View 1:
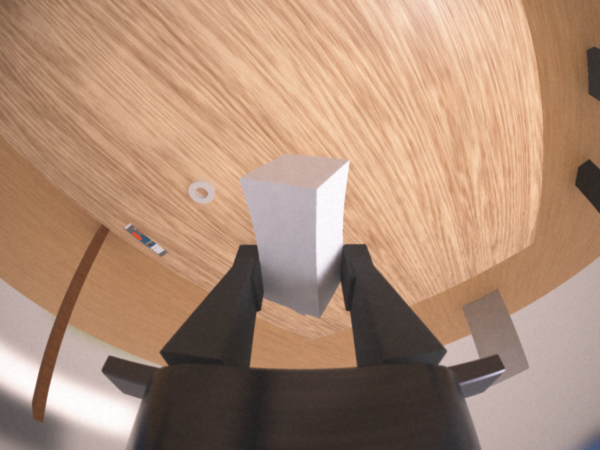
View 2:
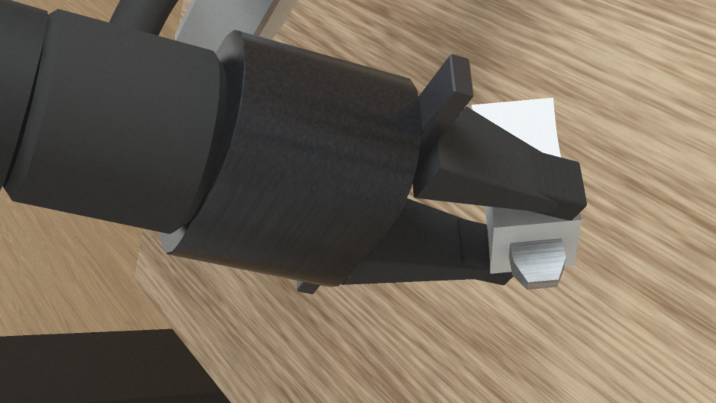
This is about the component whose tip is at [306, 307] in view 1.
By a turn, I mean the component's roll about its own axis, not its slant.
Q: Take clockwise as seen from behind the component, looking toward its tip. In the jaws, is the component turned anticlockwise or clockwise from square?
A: Clockwise

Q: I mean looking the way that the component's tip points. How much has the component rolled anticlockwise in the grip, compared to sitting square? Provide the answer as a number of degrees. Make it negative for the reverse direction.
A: -27

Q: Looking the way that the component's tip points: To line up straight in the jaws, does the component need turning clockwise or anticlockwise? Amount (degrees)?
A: 27° anticlockwise
